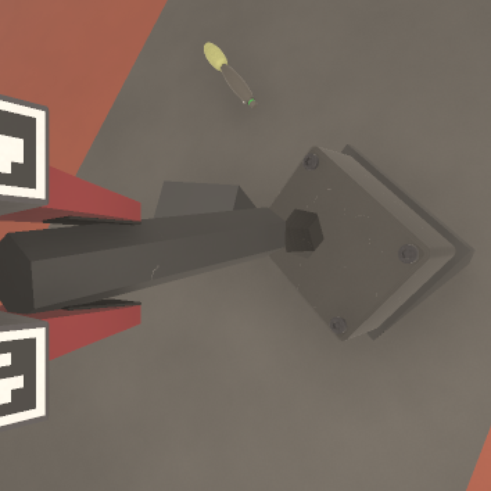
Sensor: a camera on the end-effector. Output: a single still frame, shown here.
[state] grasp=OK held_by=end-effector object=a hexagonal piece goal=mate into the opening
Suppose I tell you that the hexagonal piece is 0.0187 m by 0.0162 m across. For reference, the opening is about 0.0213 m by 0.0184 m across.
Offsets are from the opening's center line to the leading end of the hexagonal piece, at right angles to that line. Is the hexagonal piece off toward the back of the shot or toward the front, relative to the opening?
Toward the back
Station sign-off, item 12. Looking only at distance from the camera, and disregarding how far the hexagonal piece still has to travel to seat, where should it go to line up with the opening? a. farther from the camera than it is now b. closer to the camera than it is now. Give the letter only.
b
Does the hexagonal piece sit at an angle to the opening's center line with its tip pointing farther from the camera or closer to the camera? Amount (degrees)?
4.5° farther
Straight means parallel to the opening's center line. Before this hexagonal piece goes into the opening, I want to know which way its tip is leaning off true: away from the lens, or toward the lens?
Away from the lens
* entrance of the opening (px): (301, 233)
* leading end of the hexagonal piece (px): (266, 232)
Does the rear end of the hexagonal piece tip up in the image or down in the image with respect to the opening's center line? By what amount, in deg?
5.7° down
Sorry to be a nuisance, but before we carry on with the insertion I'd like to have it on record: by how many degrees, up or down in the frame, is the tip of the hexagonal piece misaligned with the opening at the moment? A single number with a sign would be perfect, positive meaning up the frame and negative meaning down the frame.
+5.7°
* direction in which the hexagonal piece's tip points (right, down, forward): [0.61, -0.15, 0.78]
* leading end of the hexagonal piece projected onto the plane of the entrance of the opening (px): (297, 232)
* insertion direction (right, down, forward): [0.68, -0.05, 0.74]
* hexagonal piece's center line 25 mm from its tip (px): (225, 239)
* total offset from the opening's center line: 1.7 mm
